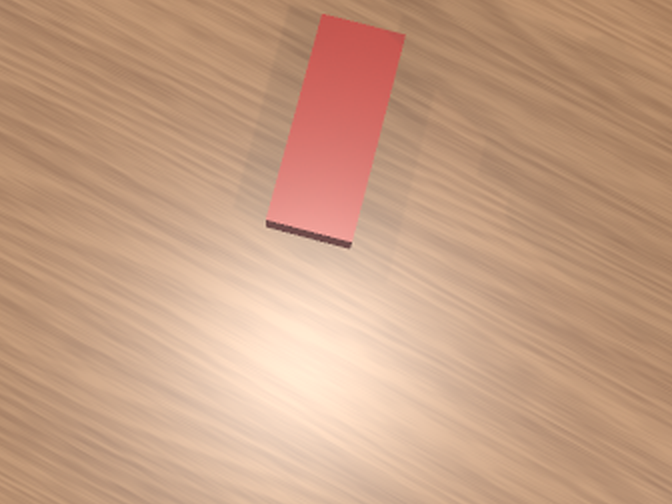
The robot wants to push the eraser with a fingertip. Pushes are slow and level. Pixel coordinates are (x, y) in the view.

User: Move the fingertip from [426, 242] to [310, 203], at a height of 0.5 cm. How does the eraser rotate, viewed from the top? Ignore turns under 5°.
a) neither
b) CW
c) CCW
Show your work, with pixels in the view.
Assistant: In the view, it goes mostly left.
The center of mass is at [336, 131].
The push's line passes below the center of mass.
Pushing left, below the center of mass, turns it clockwise.
Answer: b
